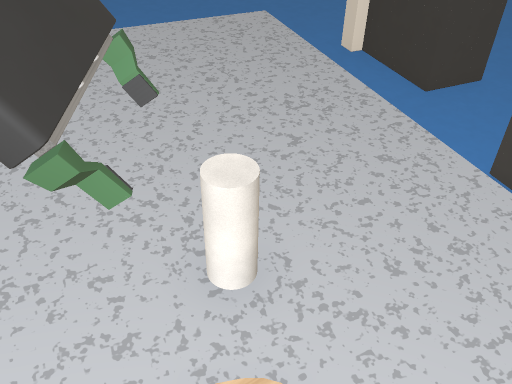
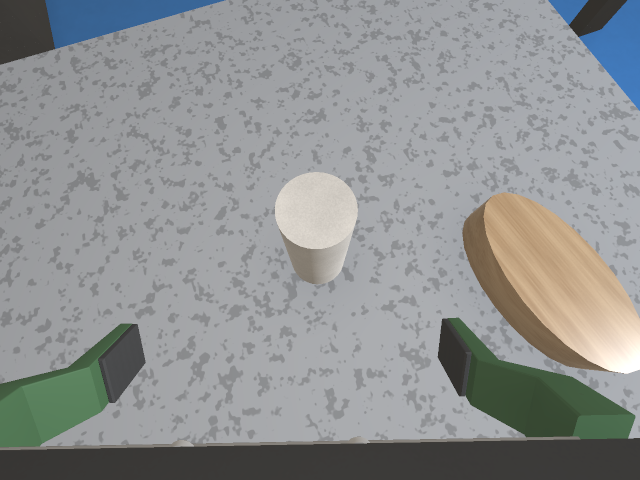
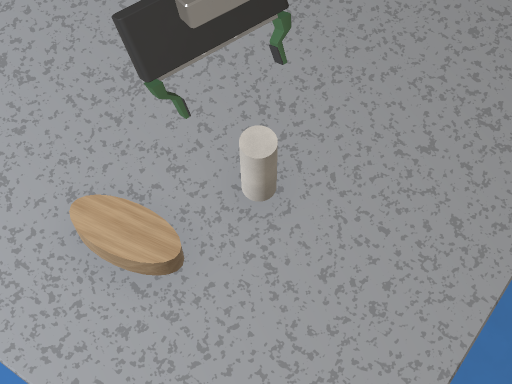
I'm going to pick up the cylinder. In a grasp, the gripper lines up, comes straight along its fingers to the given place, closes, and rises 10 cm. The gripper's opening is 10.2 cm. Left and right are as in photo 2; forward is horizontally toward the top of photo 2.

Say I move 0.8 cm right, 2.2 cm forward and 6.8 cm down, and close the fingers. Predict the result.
The fingers miss it, and close on air.

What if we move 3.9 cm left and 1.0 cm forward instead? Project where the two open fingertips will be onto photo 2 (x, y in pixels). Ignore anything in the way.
[35, 313] and [324, 308]

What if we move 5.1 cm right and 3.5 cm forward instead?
[293, 245] and [564, 240]

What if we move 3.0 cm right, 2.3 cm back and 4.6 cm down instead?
[251, 394] and [474, 390]

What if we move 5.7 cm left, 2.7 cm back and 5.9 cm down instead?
[79, 400] and [287, 397]

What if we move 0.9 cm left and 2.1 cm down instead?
[147, 342] and [400, 338]

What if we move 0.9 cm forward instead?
[146, 317] and [436, 312]

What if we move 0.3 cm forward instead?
[143, 333] and [438, 328]
